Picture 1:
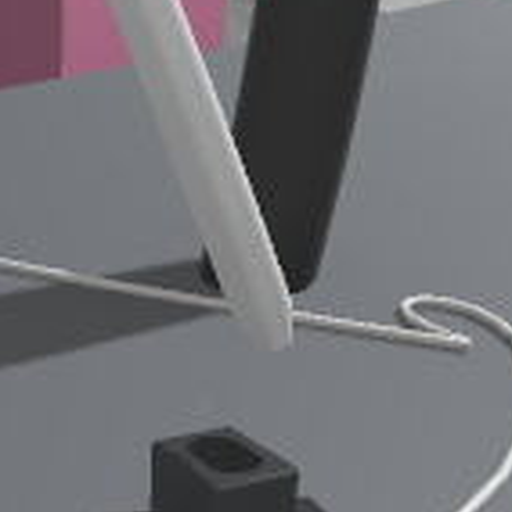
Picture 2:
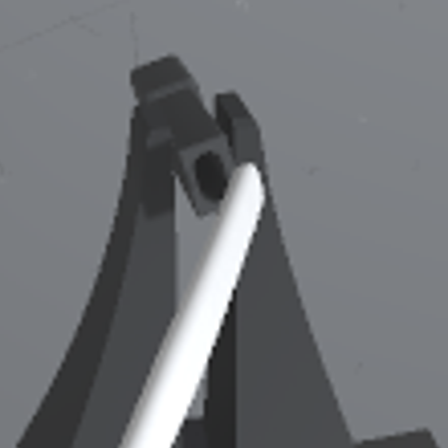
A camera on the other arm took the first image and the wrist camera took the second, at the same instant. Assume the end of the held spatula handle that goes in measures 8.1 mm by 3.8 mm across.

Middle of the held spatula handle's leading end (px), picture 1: (272, 340)
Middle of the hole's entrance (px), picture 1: (223, 453)
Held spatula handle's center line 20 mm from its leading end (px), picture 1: (205, 158)
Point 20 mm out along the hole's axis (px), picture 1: (227, 252)
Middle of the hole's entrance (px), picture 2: (211, 177)
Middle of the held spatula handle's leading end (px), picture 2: (252, 176)
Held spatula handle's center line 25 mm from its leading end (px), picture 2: (226, 246)
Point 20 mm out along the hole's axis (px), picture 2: (233, 215)
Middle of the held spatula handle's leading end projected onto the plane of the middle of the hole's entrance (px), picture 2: (240, 158)
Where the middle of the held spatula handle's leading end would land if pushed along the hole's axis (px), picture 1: (269, 437)
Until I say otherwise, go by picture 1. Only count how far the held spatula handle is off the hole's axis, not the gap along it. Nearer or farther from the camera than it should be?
farther
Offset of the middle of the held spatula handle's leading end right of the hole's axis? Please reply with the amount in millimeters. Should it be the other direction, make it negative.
4
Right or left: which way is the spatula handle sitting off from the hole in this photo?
right
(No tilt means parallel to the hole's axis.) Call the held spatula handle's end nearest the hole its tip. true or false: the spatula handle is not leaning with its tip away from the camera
false
